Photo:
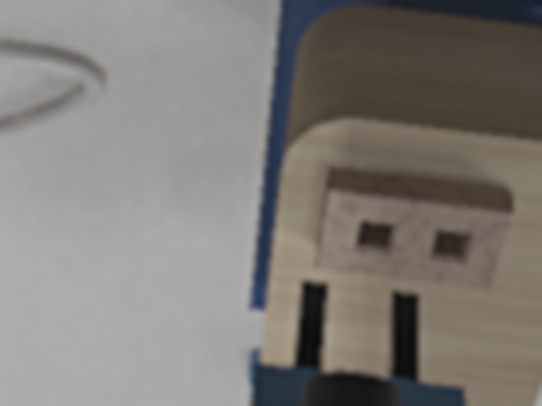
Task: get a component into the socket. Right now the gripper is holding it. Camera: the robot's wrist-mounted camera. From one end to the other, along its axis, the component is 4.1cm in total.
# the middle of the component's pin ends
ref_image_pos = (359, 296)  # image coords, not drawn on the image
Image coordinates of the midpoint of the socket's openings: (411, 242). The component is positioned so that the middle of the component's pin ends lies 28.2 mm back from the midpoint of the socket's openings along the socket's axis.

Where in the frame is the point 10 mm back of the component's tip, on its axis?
(356, 352)
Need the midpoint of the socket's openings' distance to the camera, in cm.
19.7 cm
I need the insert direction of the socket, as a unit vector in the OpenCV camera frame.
[0.06, -0.69, 0.73]
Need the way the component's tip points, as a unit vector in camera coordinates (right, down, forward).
[0.06, -0.69, 0.73]
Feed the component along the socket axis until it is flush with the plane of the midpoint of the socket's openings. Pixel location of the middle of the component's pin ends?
(365, 162)
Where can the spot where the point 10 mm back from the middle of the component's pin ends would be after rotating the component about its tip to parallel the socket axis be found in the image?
(356, 352)
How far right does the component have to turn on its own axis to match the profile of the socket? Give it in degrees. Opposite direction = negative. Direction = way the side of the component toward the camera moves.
0.0
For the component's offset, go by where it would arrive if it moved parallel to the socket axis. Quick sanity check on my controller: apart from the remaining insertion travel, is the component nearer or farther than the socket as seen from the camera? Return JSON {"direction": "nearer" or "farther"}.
{"direction": "nearer"}
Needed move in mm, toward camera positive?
-16 mm
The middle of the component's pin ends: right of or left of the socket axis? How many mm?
left, 7 mm
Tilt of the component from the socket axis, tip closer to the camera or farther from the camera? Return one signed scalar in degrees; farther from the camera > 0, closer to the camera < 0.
0.0
